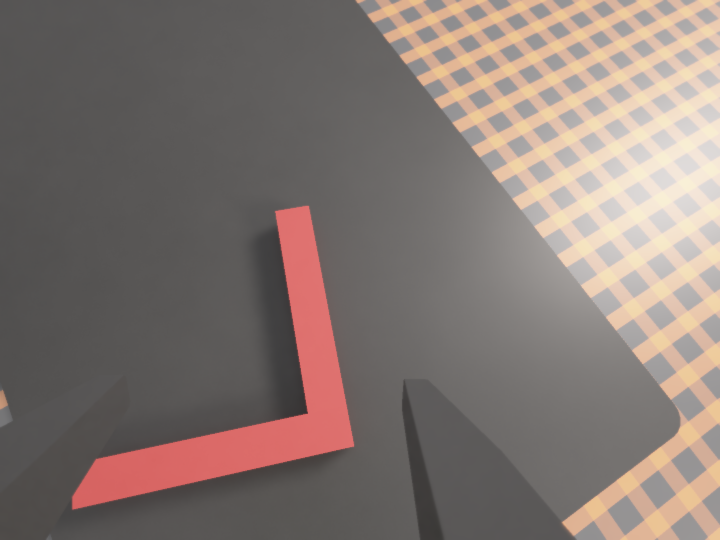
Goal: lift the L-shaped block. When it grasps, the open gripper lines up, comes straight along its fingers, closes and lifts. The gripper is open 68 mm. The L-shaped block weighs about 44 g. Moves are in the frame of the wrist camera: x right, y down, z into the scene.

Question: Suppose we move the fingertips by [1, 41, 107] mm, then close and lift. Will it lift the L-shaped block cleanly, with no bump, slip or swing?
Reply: No.

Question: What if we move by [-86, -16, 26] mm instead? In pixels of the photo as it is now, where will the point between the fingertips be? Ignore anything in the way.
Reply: [5, 316]

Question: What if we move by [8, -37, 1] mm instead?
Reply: [299, 243]

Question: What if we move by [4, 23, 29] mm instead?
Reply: [297, 439]

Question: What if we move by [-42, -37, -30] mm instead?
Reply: [0, 233]
